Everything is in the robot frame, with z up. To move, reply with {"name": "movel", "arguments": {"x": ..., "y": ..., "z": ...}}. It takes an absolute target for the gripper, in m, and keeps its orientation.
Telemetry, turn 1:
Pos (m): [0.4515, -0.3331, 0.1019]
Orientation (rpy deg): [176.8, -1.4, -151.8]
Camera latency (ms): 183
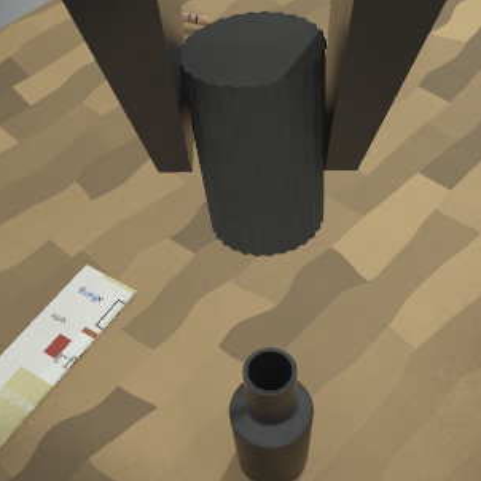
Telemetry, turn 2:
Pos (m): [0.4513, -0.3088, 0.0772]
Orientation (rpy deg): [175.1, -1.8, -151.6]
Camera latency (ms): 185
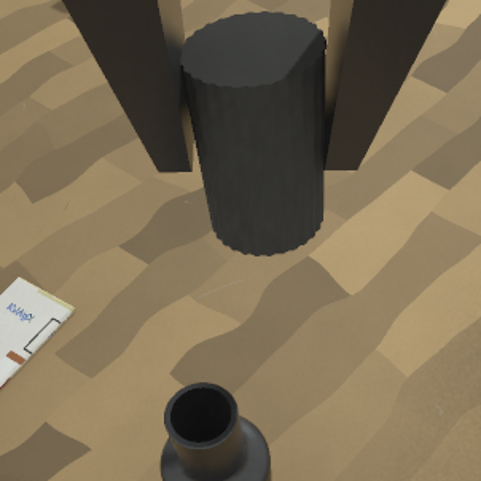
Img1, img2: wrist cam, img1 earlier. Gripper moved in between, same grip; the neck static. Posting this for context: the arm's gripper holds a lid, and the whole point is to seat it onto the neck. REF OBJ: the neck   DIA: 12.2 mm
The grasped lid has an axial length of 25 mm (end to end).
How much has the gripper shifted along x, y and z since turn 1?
[-0.0002, 0.0243, -0.0247]
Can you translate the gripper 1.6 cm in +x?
{"name": "movel", "arguments": {"x": 0.4673, "y": -0.3088, "z": 0.0772}}
